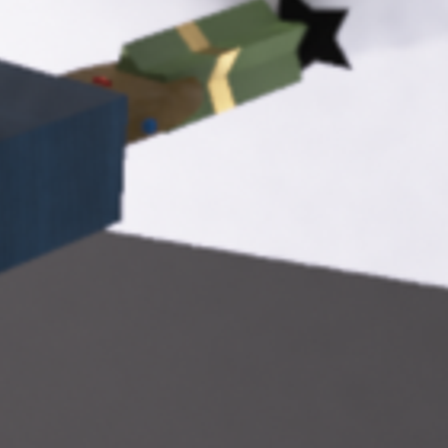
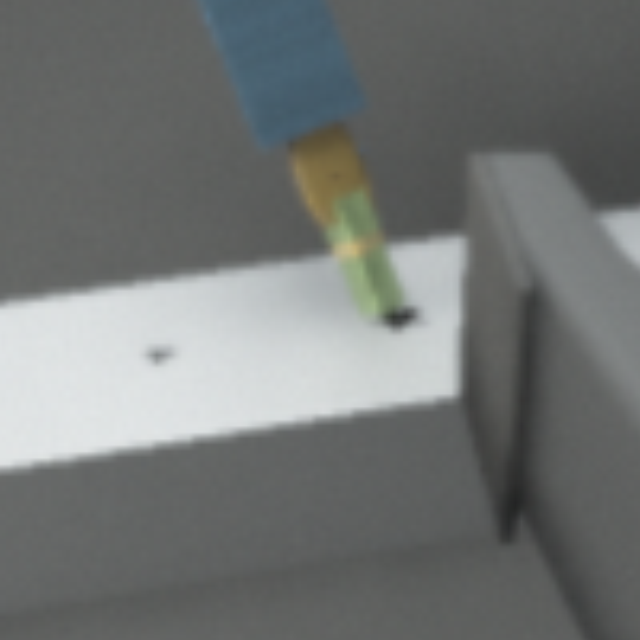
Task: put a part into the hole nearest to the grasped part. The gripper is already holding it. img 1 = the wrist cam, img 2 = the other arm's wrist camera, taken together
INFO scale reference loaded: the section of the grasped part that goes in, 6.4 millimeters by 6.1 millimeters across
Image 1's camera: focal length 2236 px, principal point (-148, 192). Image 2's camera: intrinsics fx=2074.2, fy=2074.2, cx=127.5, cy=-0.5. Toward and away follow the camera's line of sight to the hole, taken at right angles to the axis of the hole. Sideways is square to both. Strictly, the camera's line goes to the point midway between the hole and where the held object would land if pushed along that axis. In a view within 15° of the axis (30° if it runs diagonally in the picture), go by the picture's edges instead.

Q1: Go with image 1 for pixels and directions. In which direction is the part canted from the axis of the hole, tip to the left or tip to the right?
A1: Right
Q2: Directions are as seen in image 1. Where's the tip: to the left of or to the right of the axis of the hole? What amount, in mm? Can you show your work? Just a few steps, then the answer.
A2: Tip at (273, 44), hole at (303, 34)
Gap along the axis ≈ 1.6 mm
Pushed straight in, it lands at (281, 32)
Its miss has a component of 19.5 px to the left
Scale that way ≈ 14.82 px/mm
Offset = 19.5 / 14.82 = 1.3 mm
=> 1.3 mm left
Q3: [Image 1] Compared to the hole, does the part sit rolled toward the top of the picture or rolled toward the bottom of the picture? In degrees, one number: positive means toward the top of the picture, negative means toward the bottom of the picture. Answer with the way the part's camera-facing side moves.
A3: 0
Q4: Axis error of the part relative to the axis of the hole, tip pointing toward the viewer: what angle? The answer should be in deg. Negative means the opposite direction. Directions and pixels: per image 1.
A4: -7
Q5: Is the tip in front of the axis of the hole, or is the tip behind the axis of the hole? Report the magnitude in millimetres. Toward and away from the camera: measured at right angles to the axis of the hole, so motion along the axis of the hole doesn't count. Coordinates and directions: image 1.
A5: 0.9 mm behind
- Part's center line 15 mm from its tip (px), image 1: (136, 94)
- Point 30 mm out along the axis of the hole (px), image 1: (130, 296)
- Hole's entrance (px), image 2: (399, 318)
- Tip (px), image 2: (386, 308)
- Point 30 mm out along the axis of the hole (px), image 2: (383, 96)
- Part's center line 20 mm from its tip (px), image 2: (326, 162)
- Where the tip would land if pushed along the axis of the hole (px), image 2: (386, 320)
